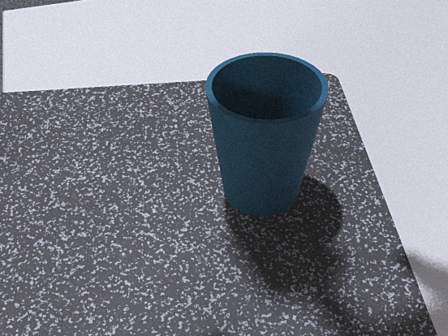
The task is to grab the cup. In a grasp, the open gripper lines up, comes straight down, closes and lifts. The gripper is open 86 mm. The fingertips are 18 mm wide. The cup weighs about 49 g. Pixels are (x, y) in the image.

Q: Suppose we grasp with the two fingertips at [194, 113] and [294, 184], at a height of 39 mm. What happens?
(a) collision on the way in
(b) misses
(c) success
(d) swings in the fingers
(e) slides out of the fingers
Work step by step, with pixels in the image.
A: Way in: clear.
The fingers overlap it by 41 mm from their tips.
Width at the pads: 62 mm
Once gripped, the pads press on it about 10° from head-on.
Weight: about 49 g
Center of mass: [263, 143], 13 mm horizontally from the middle of where it's gripped
The pads can hold that.
Answer: c
